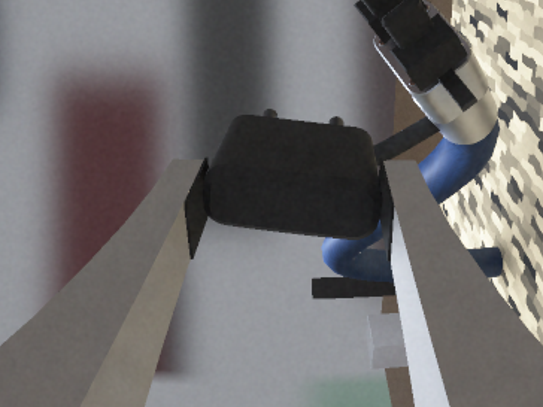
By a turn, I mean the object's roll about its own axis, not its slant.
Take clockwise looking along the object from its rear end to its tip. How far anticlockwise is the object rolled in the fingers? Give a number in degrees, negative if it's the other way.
-7

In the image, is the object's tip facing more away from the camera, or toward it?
Away
